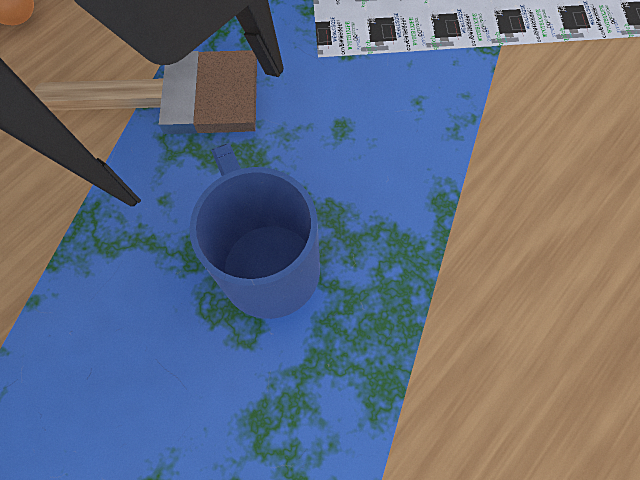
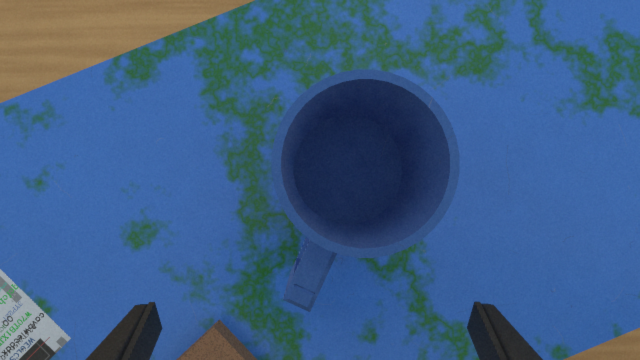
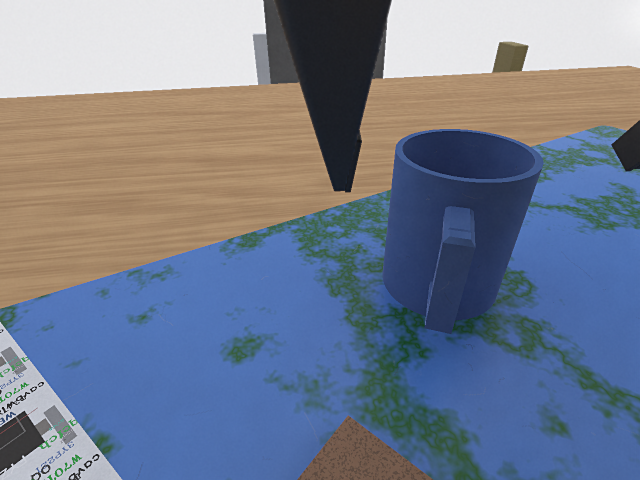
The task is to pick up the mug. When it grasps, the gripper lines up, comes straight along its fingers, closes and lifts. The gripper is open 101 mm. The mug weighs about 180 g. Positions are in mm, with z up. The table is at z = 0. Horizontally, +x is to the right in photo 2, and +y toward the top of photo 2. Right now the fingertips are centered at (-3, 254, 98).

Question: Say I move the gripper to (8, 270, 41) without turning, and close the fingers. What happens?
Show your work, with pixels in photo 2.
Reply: Open fingertips: (230, 239) and (444, 239)
Their height above the table: 41 mm
Way in: clear.
The fingers overlap it by 37 mm from their tips.
Width at the pads: 44 mm
Once gripped, the pads press on it head-on.
Weight: about 180 g
Center of mass: (347, 179)
The pads can hold that.
Answer: It's held firmly, and lifts cleanly.

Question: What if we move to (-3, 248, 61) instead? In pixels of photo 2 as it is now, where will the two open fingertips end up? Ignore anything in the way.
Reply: (195, 298) and (434, 298)

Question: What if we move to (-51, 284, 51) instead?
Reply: (93, 209) and (321, 209)

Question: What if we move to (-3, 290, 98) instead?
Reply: (159, 202) and (469, 203)

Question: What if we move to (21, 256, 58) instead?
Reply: (253, 276) and (488, 276)

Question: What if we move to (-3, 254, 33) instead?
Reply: (212, 269) and (417, 269)

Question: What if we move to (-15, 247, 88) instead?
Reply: (135, 322) and (423, 322)

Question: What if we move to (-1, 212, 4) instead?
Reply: (229, 330) and (408, 330)
